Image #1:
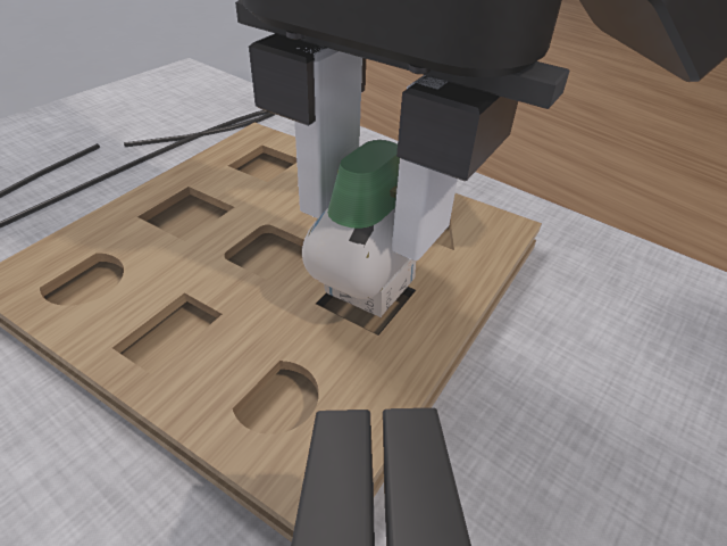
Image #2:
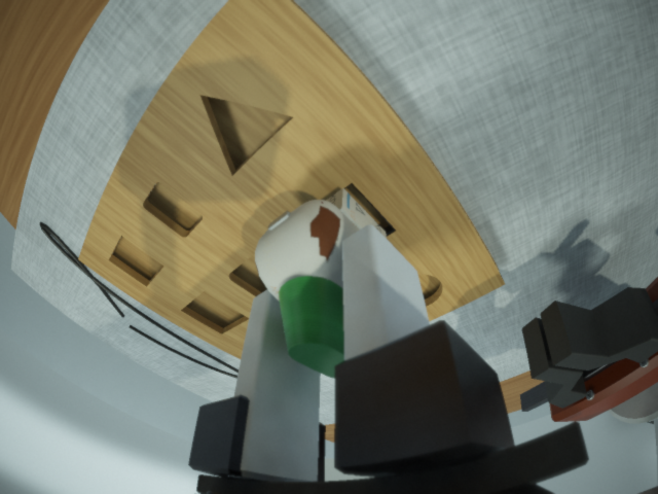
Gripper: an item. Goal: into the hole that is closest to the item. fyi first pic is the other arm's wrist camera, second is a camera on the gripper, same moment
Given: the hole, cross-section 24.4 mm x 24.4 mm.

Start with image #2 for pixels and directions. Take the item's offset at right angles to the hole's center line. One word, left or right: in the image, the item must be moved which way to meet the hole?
right
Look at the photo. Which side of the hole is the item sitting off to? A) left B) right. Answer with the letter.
A
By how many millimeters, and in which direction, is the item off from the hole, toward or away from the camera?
2.2 mm toward the camera
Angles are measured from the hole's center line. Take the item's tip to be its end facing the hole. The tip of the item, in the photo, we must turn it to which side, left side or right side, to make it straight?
left
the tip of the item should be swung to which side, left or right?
left
